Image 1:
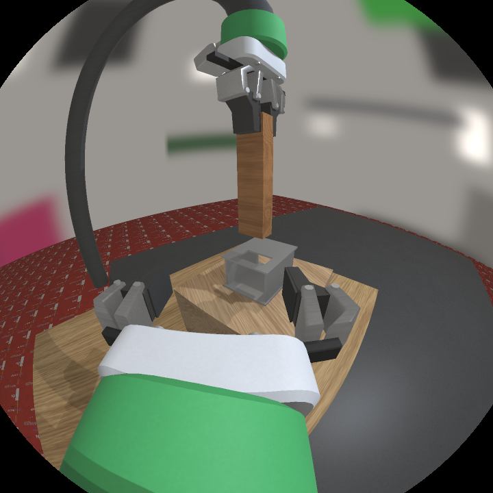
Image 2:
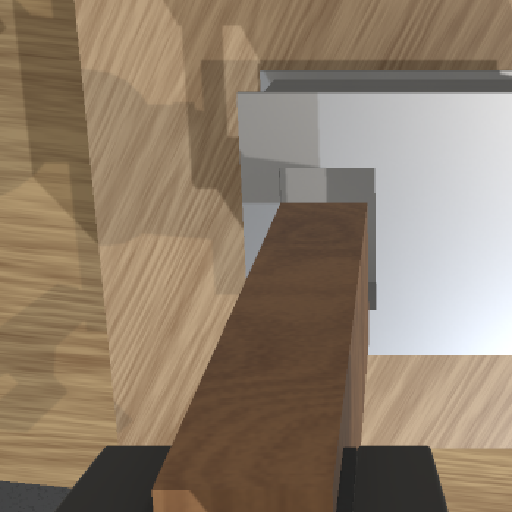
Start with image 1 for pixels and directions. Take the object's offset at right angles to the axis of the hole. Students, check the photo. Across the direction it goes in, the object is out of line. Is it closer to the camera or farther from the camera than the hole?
Farther

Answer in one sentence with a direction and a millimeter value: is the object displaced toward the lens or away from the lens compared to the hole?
It is displaced 1.3 mm away from the lens.

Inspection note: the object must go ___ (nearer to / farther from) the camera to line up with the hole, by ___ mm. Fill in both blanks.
Nearer to, 1.3 mm
